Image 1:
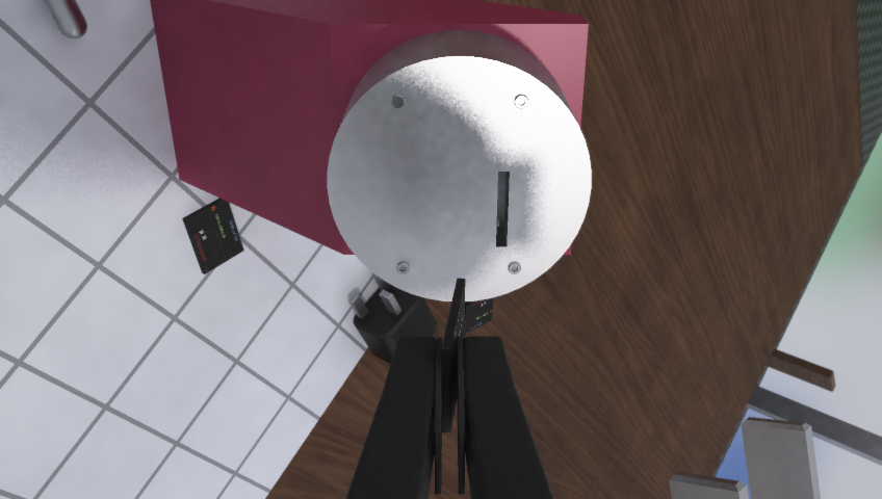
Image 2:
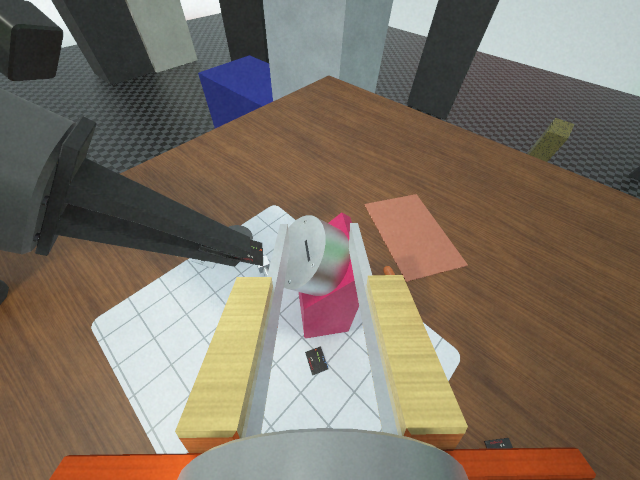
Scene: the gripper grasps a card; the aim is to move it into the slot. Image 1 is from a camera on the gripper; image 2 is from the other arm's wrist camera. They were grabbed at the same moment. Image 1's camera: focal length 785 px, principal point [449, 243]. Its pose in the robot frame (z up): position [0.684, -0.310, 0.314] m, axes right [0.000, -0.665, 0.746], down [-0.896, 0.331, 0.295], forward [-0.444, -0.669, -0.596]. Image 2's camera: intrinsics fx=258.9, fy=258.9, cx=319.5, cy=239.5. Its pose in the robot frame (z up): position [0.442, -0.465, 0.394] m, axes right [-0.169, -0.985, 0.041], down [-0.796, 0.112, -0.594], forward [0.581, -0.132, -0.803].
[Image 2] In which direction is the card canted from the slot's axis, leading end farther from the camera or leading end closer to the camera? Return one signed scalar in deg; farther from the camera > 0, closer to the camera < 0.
-5
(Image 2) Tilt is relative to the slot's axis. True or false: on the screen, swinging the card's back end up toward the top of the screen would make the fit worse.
False
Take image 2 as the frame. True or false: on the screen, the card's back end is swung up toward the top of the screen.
False
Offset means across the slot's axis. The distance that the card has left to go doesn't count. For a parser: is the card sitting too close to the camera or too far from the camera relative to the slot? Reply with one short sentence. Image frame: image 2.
It is too far from the camera.
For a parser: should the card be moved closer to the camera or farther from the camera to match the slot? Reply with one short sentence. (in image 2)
It should be moved closer to the camera.
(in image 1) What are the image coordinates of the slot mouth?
[502, 209]
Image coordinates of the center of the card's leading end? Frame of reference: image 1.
[460, 317]
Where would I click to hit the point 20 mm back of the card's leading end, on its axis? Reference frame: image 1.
[452, 361]
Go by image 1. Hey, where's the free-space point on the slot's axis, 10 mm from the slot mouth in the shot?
[504, 223]
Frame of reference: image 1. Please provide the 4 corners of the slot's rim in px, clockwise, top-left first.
[498, 171], [509, 171], [506, 246], [496, 246]
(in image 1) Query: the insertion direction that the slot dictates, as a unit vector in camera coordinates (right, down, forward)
[0.00, -0.44, 0.90]
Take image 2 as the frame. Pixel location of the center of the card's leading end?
[262, 254]
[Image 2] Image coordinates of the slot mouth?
[307, 250]
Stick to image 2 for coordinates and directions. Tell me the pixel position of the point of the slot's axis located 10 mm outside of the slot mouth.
[299, 247]
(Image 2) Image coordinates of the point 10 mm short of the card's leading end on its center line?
[252, 251]
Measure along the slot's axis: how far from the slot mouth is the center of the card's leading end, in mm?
44 mm
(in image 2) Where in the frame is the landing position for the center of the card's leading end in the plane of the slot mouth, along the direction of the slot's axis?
[300, 266]
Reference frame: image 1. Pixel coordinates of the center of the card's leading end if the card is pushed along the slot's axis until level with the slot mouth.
[459, 243]
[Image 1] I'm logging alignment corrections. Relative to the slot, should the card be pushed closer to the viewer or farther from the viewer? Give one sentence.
It should be pushed closer to the viewer.
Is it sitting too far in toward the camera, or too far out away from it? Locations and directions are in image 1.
Too far out away from it
